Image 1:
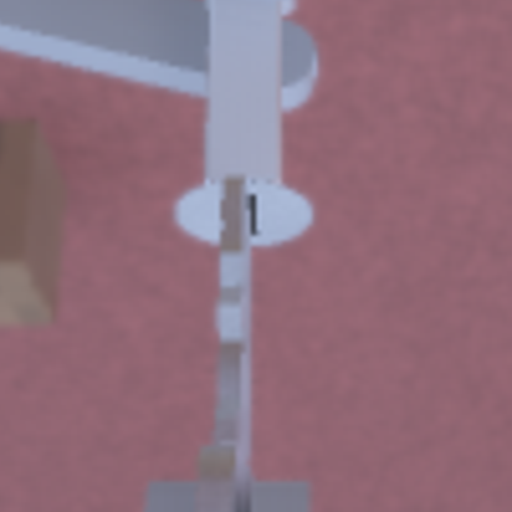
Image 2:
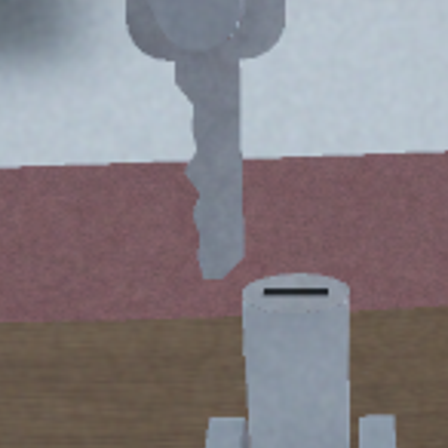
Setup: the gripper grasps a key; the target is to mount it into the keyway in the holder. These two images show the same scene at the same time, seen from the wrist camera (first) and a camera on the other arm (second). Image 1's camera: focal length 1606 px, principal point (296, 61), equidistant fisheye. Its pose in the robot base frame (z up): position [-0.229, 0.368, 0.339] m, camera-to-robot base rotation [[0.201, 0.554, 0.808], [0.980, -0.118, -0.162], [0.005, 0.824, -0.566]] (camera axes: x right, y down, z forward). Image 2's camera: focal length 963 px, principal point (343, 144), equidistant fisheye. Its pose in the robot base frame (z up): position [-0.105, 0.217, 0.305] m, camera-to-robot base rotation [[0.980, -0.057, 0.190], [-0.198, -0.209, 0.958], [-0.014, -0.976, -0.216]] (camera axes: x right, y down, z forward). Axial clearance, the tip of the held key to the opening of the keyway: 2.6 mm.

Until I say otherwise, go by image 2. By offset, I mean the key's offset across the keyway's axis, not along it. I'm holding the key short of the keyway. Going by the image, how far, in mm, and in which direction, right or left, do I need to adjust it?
11 mm, right

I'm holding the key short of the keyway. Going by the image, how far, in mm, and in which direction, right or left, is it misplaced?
11 mm, left

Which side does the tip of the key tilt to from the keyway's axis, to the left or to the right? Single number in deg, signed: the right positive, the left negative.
-1
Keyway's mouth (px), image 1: (244, 214)
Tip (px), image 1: (235, 183)
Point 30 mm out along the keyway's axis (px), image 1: (239, 489)
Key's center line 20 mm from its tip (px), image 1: (232, 375)
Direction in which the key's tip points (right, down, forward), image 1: [-0.01, -0.83, 0.55]
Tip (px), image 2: (213, 276)
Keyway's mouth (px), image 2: (295, 292)
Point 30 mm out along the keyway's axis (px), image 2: (289, 66)
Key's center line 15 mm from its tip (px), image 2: (209, 165)
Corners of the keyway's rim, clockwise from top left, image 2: (263, 289), (328, 288), (328, 295), (262, 296)
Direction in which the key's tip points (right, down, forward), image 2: [0.00, 0.98, 0.22]
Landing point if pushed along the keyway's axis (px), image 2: (214, 294)
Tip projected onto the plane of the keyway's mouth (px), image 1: (235, 160)

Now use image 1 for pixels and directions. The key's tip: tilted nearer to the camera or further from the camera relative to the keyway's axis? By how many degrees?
1° nearer

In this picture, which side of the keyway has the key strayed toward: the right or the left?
It has strayed toward the left.

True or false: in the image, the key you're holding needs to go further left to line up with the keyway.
False
